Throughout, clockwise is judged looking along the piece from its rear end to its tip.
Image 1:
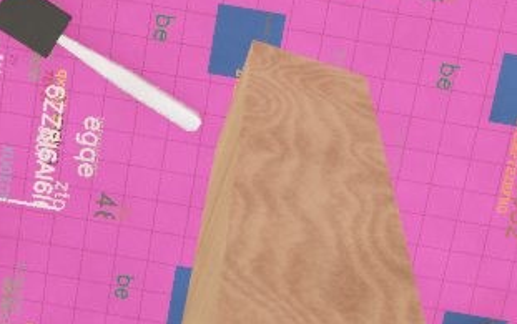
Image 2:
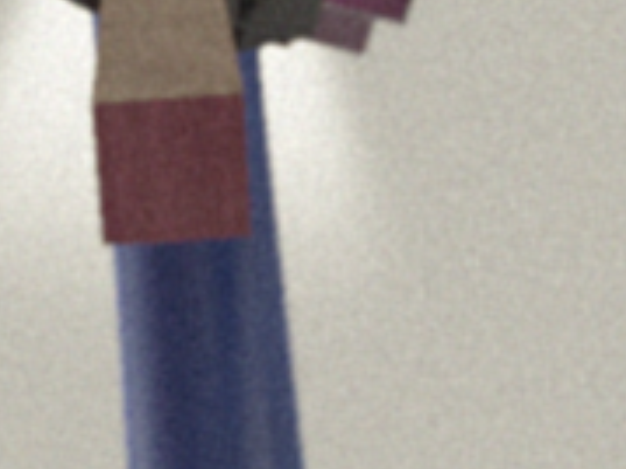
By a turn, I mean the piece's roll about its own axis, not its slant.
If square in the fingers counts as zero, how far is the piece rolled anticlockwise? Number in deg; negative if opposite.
-19
